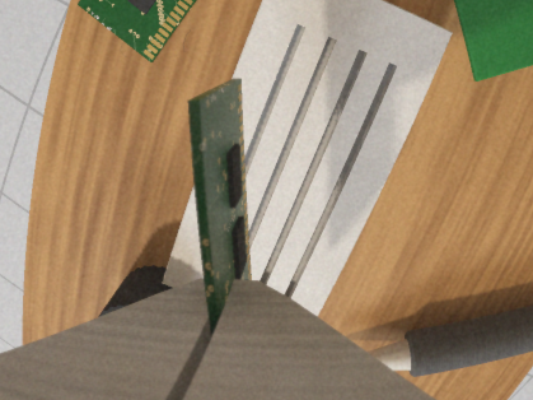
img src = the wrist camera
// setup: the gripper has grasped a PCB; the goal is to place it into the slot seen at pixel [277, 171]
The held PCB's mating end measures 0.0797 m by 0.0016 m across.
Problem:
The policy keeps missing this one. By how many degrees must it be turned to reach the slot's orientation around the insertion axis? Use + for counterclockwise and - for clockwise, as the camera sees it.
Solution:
-23°
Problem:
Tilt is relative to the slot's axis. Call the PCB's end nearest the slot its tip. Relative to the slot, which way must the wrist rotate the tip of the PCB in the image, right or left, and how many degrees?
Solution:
Left, 2 degrees
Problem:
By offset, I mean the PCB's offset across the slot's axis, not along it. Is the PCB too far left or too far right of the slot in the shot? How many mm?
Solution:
Left, 2 mm
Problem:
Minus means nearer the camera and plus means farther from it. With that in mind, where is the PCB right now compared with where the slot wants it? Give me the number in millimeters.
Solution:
+11 mm
